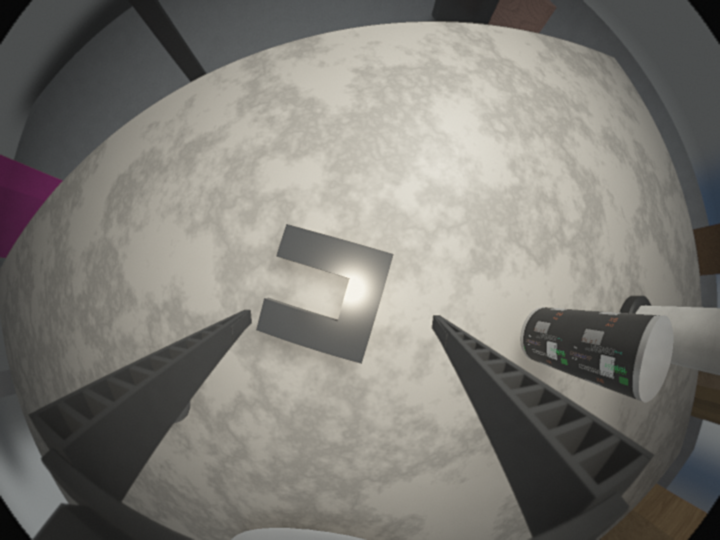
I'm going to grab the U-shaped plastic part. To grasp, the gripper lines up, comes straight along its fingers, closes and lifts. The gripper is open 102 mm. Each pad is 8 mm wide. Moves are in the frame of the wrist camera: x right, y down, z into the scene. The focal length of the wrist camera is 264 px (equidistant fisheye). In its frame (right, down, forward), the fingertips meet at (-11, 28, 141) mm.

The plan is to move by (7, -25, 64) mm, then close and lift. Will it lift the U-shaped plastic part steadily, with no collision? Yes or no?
Yes

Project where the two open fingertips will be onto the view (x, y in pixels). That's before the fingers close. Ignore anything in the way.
(291, 271) and (419, 274)

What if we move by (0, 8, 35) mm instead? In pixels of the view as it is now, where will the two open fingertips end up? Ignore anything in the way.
(271, 318) and (418, 322)

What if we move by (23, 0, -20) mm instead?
(278, 325) and (484, 326)

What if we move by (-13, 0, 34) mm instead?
(253, 307) and (399, 312)

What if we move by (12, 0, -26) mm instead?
(252, 326) and (468, 330)
